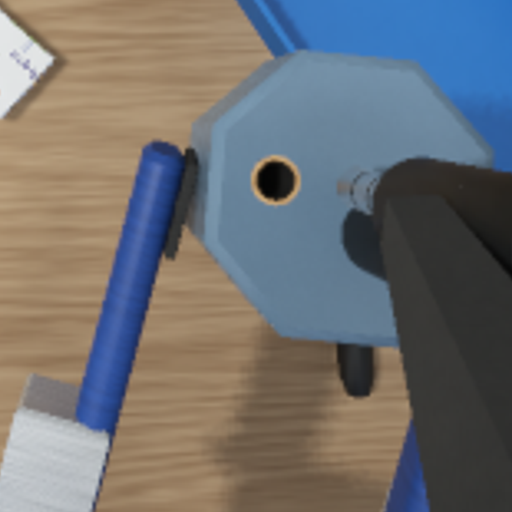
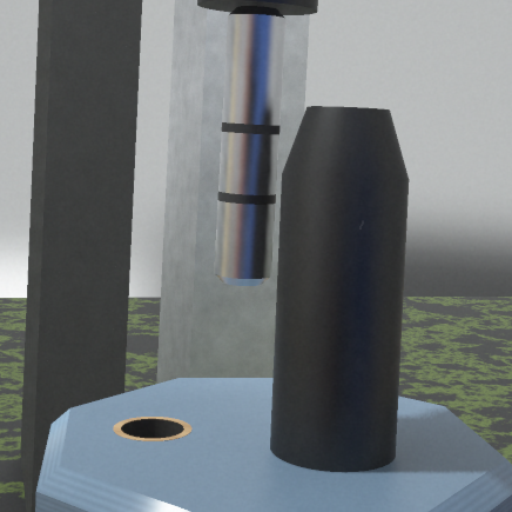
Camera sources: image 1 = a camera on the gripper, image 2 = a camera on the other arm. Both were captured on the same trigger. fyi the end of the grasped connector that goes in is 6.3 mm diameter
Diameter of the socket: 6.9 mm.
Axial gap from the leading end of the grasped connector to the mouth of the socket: 16.0 mm
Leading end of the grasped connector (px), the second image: (242, 282)
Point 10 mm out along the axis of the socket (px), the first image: (287, 184)
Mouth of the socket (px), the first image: (275, 180)
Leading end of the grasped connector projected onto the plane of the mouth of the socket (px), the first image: (329, 181)
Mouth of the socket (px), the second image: (152, 428)
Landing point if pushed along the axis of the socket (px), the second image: (236, 425)
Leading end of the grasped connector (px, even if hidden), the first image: (355, 187)

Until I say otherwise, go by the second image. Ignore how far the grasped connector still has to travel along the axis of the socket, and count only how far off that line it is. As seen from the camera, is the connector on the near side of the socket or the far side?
far

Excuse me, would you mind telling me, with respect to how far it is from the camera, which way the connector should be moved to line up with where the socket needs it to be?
Nearer the camera

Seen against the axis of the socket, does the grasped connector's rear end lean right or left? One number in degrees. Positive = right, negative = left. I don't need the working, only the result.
1

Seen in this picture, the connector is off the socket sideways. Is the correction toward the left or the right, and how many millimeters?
Toward the left, 9.2 mm
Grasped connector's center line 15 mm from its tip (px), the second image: (249, 146)
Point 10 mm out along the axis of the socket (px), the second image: (156, 337)
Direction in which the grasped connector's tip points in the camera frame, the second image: [-0.06, 1.00, 0.06]
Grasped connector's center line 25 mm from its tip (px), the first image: (408, 204)
